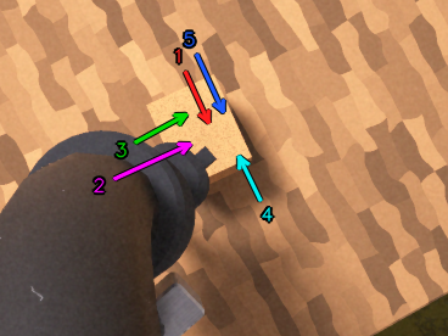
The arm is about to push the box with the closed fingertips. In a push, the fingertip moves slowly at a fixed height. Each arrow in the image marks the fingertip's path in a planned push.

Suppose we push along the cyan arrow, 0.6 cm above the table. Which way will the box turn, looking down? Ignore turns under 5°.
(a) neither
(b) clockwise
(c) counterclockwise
c
